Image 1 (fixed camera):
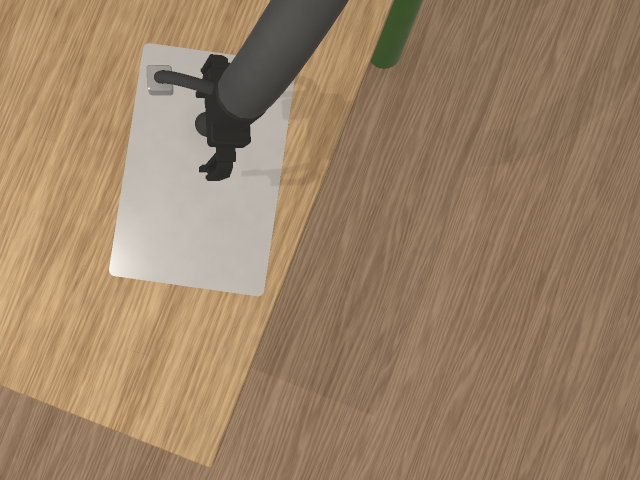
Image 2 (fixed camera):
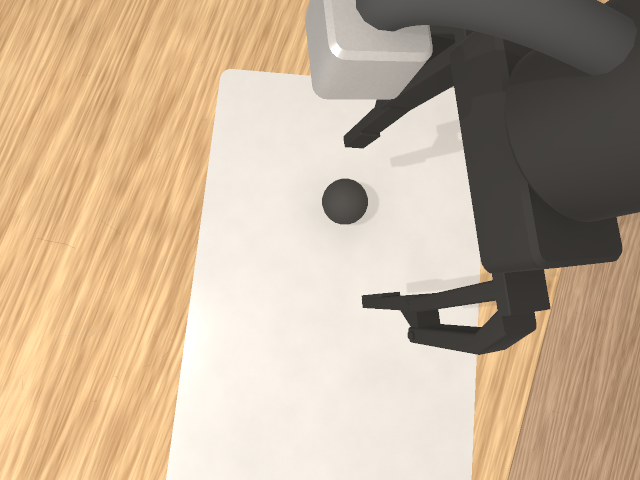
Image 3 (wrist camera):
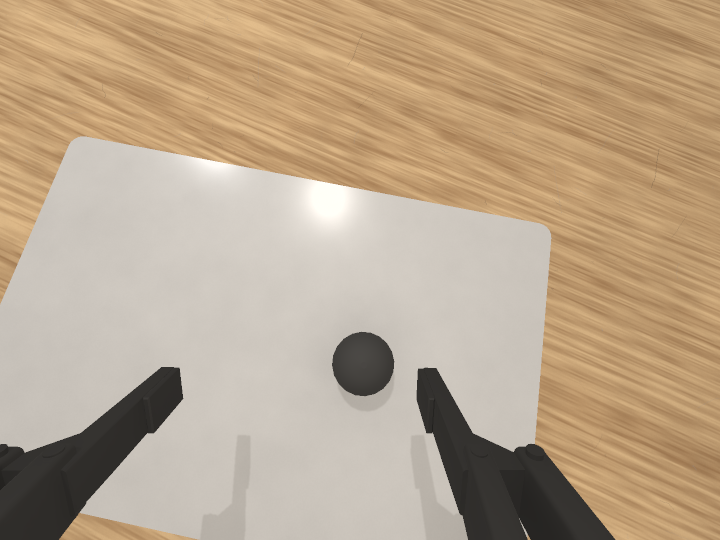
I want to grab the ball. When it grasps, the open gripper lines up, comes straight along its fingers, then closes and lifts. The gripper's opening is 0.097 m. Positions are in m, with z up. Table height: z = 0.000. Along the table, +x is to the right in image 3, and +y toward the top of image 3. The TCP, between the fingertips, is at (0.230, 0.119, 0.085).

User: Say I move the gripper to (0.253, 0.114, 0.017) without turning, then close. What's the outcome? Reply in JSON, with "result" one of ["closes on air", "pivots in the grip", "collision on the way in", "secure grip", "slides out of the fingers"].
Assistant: {"result": "secure grip"}
